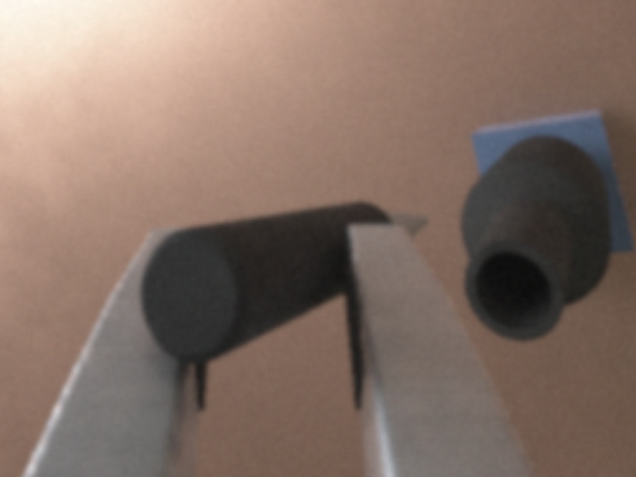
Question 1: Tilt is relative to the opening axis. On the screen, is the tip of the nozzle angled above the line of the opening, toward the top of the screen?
No
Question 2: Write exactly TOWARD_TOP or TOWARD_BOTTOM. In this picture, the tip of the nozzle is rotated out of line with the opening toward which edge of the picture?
TOWARD_BOTTOM
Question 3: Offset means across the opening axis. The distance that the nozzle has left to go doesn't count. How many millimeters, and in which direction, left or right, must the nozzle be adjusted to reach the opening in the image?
18.3 mm, right
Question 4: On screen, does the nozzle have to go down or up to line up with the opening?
Down
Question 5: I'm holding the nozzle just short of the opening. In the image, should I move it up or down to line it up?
down
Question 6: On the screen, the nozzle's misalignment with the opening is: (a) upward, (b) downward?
(a) upward
